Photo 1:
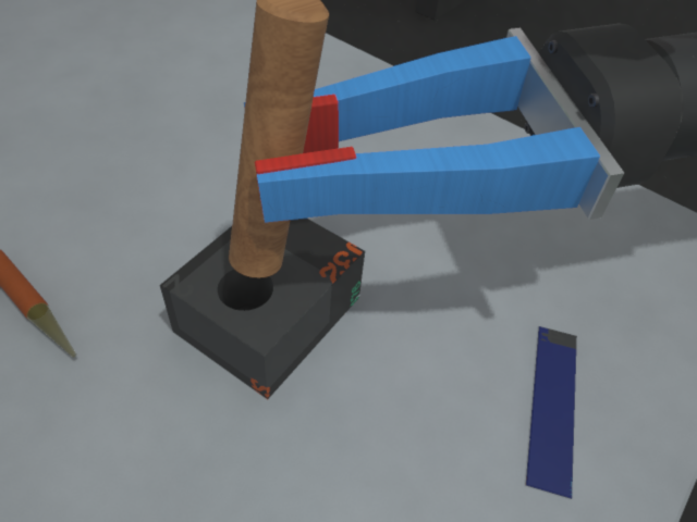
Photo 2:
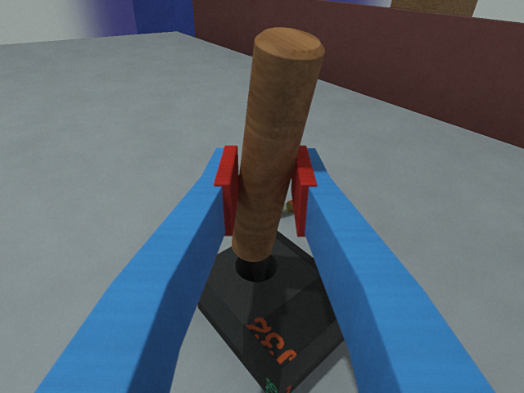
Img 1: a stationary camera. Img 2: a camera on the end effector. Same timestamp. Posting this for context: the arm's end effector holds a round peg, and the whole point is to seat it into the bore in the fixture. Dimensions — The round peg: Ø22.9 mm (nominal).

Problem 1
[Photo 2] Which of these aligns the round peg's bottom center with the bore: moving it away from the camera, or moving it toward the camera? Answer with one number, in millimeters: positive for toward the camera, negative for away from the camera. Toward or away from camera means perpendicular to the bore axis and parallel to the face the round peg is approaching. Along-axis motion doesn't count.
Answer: -5.2
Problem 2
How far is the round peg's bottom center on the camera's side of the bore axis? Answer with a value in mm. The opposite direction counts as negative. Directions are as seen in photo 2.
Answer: +5.2
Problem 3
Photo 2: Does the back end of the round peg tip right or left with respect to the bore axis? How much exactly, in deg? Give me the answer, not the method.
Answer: Right, 5.4 degrees
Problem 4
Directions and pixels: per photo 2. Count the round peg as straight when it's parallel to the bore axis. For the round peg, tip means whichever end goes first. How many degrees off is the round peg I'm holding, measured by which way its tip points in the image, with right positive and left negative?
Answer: -5.4°
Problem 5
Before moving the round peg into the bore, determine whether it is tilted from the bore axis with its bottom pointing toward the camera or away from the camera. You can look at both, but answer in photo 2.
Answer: Away
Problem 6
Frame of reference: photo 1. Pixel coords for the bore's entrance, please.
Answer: [245, 288]
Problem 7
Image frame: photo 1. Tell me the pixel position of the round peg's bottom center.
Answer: [255, 262]
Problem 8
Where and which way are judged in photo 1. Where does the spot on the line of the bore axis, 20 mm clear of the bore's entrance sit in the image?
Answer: [242, 259]
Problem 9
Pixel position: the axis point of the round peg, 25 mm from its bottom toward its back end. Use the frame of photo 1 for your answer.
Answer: [261, 217]
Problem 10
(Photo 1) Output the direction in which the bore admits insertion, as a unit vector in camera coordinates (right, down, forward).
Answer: [-0.06, 0.65, 0.76]
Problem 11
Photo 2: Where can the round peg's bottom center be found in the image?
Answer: [251, 246]
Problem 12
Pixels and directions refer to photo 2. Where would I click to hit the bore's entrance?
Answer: [256, 265]
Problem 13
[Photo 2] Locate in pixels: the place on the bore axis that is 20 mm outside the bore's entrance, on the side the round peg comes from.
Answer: [257, 240]
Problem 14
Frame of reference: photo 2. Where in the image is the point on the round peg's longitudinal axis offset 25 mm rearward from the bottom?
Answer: [257, 217]
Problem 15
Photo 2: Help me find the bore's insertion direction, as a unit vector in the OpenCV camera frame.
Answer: [-0.03, 0.83, 0.56]
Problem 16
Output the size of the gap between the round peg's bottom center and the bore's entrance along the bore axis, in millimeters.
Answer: 20.8 mm
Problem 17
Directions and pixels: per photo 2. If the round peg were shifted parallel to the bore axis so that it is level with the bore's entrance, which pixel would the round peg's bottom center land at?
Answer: [251, 271]
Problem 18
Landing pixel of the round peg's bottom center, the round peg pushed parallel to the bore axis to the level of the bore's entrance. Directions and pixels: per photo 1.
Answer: [257, 291]
